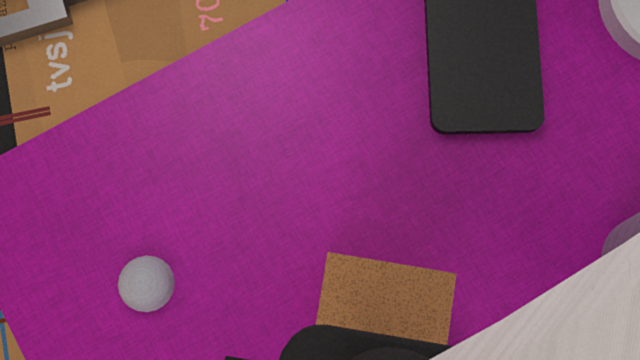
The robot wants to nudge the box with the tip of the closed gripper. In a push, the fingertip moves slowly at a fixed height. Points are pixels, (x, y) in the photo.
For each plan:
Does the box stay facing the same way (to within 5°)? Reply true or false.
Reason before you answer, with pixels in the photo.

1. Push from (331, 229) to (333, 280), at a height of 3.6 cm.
Center of mass: (378, 304)
Looking along the push, its line passes 2.4 cm right of the center of mass.
Pushing on the right turns it counterclockwise.
Answer: false
